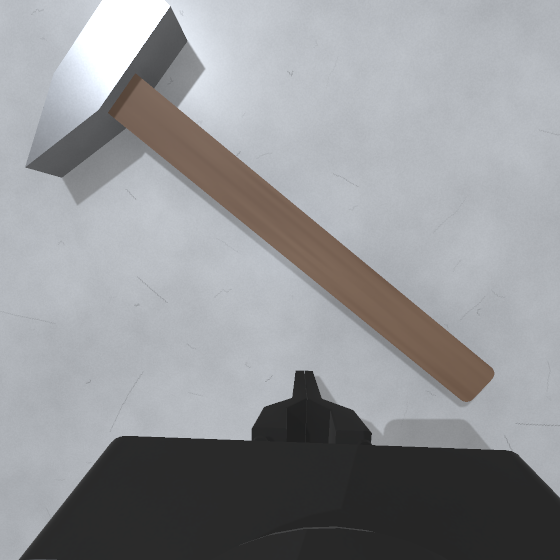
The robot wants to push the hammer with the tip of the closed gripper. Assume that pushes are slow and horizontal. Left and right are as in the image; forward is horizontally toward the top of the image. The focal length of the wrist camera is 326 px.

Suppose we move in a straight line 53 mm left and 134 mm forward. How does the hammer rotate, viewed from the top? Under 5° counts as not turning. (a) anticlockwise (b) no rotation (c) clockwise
a

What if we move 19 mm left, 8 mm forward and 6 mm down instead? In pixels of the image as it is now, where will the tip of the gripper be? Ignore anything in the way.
(265, 372)

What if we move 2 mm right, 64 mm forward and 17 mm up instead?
(310, 266)

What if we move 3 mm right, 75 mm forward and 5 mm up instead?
(310, 240)

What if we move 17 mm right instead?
(338, 393)

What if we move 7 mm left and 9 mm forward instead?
(288, 375)
